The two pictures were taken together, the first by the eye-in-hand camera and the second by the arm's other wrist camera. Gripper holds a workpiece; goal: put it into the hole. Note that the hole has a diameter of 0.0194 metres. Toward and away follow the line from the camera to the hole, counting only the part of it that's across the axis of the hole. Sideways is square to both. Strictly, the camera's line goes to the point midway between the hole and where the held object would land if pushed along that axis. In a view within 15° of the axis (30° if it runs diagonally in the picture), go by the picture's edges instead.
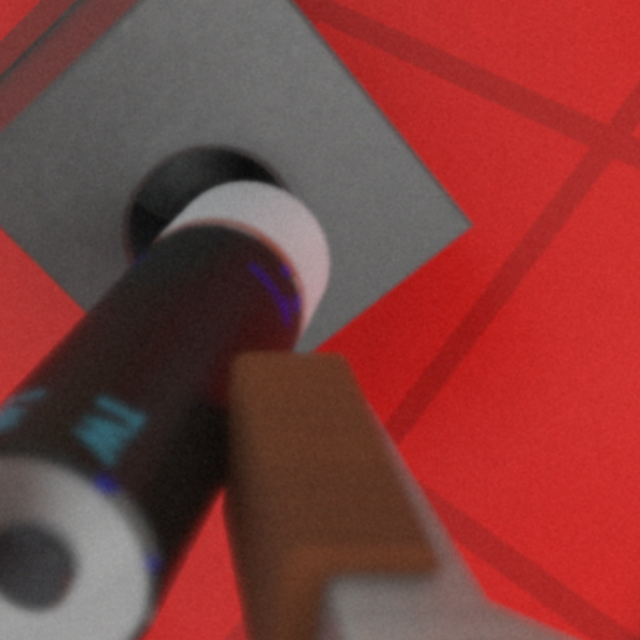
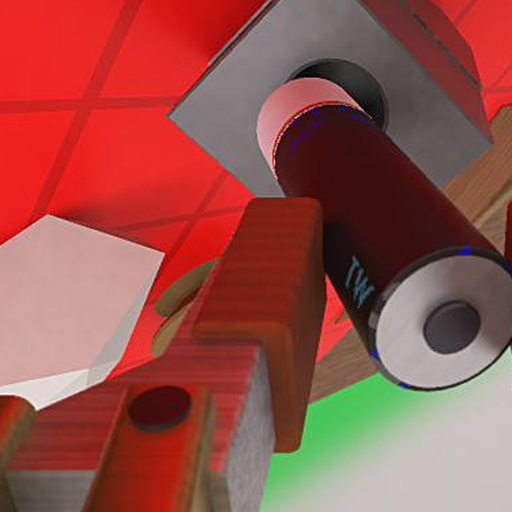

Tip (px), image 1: (248, 260)
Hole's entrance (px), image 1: (209, 231)
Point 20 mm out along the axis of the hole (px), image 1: (227, 293)
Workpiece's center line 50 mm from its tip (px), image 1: (103, 463)
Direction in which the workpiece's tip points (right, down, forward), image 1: [0.34, -0.44, 0.83]
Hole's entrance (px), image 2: (333, 114)
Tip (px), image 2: (308, 127)
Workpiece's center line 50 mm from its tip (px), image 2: (402, 259)
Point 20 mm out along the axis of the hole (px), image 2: (322, 153)
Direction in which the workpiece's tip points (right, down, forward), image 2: [-0.34, -0.46, 0.82]
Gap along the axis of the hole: 0.009 m
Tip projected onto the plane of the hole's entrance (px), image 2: (314, 111)
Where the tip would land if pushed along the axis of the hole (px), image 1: (239, 234)
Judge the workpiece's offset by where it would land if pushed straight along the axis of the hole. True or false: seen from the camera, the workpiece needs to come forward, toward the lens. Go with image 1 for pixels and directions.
True
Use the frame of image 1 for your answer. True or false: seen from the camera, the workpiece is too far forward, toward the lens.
False
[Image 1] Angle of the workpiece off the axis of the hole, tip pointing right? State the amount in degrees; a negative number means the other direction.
19
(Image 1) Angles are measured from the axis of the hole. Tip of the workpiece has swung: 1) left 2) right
2
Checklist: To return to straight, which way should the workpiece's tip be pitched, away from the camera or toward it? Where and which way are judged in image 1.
The tip should be pitched 8° toward the camera.
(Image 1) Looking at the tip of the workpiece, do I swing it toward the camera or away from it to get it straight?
Toward
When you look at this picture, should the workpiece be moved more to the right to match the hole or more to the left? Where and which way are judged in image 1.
left
